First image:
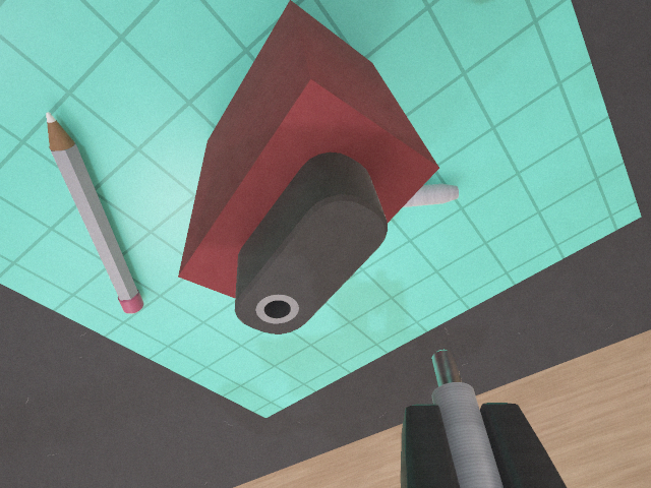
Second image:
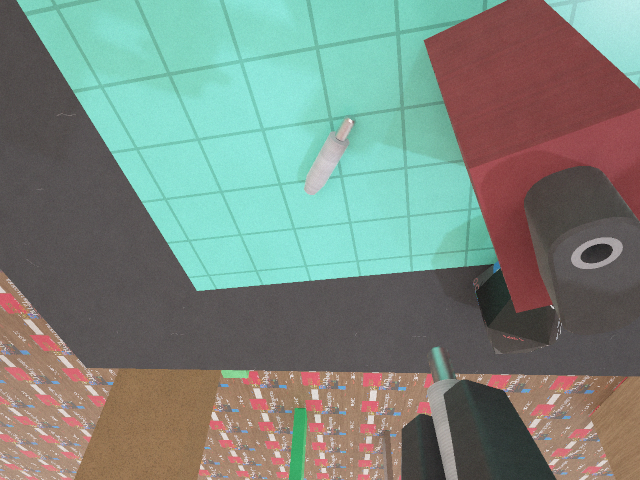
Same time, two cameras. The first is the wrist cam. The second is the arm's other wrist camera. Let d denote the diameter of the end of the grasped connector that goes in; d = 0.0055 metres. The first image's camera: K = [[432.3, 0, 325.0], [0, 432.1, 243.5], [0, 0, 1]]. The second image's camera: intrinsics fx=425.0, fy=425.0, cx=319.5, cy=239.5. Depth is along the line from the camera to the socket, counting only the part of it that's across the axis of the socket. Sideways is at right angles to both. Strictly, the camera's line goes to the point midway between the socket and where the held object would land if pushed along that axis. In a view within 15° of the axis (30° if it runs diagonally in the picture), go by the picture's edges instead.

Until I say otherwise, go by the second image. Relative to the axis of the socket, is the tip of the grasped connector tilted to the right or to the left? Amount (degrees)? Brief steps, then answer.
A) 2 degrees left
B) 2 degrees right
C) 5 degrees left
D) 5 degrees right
Tip at (437,351)
10 mm back along its center line: (446,386)
If it were straight, that would be at (443,388)
The difference has a component of 3.6 px to the right
At about 4.23 px/mm, that's 3.6 / 4.23 = 0.9 mm
Its tail end leans asin(0.9 / 10) = 5° that way, so its tip points to the left
Final answer: C
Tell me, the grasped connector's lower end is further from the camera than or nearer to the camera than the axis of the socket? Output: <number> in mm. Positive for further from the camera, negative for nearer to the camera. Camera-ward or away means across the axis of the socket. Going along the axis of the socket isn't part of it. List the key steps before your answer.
The second image: tip at (437,351), socket at (596,253)
The first image: tip at (442,354), socket at (277,309)
Let g be the gap along the axis, d the offset away from the second image's camera, and s the offset to the right in the second image
s ≈ -40.0 mm
In the second image it looks 8.0 mm out along the axis: 0.8 g + 0.58 d + 0.14 s = 8.0
In the first image it looks 13.3 mm out along the axis: 0.74 g - 0.56 d - 0.37 s = 13.3
Solving: g = 7.7 mm, d = 12.8 mm
Final answer: 12.8
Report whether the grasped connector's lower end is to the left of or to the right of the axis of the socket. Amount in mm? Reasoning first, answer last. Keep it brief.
Tip at (437,351), socket at (596,253)
Gap along the axis ≈ 7.5 mm
Pushed straight in, it lands at (432,326)
Its miss has a component of 176.9 px to the left
Scale that way ≈ 4.42 px/mm
Offset = 176.9 / 4.42 = 40.0 mm
Final answer: 40.0 mm left
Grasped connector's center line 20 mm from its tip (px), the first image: (462,432)
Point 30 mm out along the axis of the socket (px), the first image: (282,432)
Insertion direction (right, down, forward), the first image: [-0.11, -0.63, 0.77]
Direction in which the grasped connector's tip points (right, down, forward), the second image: [-0.01, -0.63, 0.77]
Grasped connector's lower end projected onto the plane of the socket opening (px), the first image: (433,330)
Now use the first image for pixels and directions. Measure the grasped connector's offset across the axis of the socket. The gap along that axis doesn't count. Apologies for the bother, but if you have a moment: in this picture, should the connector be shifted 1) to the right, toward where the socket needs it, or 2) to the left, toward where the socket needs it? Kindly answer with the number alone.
2
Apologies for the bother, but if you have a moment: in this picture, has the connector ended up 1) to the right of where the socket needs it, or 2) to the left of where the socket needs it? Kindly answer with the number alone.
1
